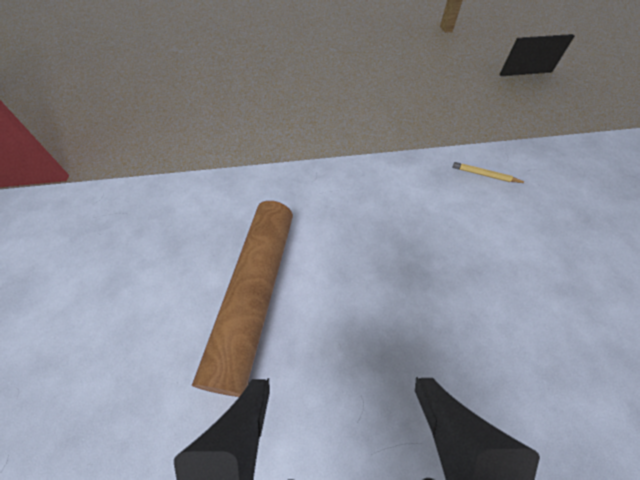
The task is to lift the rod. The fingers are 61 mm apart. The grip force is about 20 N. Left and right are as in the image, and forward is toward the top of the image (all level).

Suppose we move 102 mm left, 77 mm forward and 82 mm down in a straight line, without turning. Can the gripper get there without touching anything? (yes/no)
yes
